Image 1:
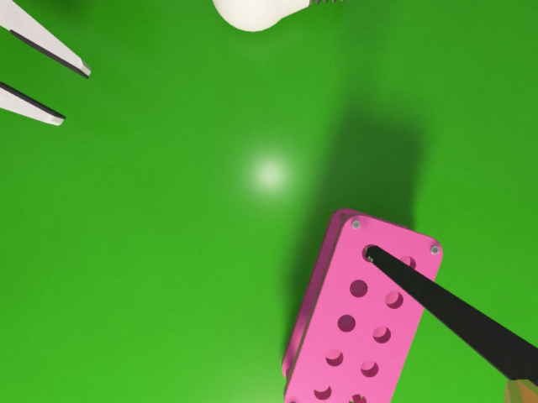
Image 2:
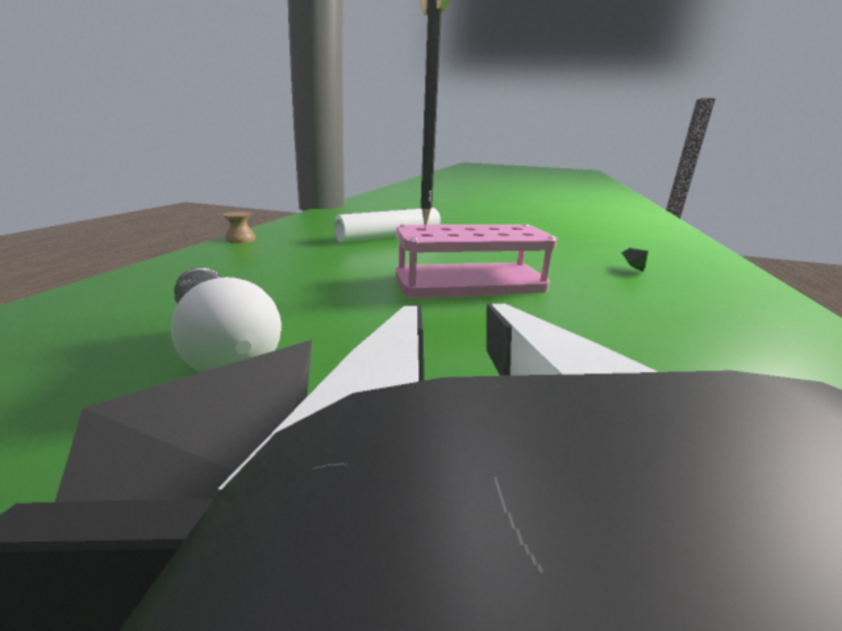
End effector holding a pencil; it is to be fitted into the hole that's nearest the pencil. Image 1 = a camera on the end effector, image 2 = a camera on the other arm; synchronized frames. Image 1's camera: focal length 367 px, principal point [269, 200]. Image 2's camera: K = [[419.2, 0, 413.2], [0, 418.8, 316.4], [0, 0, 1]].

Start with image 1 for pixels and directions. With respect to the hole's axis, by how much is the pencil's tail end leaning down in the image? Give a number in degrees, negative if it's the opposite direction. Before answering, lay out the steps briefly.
Leading end at [365, 247]
50 mm back along its center line: [403, 275]
If it were straight, that would be at [404, 277]
The difference has a component of 1.8 px up in the image
At about 2.92 px/mm, that's 1.8 / 2.92 = 0.6 mm
Its tail end leans asin(0.6 / 50) = 1° that way, so its leading end points down in the image
Answer: -1

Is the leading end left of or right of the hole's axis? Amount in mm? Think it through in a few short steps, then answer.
Leading end at [365, 247], hole at [371, 253]
Gap along the axis ≈ 5.0 mm
Pushed straight in, it lands at [363, 245]
Its miss has a component of 7.9 px left
Scale that way ≈ 2.06 px/mm
Offset = 7.9 / 2.06 = 3.8 mm
Answer: 3.8 mm left

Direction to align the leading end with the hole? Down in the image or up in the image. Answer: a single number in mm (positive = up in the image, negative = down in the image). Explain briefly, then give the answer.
Leading end at [365, 247], hole at [371, 253]
Gap along the axis ≈ 5.0 mm
Pushed straight in, it lands at [363, 245]
Its miss has a component of 7.4 px up in the image
Scale that way ≈ 2.03 px/mm
Offset = 7.4 / 2.03 = 3.6 mm
Answer: -3.6
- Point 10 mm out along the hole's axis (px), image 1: [377, 257]
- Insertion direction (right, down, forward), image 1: [0.00, -0.07, 1.00]
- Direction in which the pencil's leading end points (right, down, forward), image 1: [0.01, -0.06, 1.00]
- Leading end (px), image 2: [425, 229]
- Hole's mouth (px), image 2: [426, 235]
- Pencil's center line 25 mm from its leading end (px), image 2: [427, 190]
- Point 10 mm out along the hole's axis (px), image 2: [427, 220]
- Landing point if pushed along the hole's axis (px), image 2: [424, 237]

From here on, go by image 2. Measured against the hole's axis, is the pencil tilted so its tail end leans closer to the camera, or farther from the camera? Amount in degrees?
1 deg closer
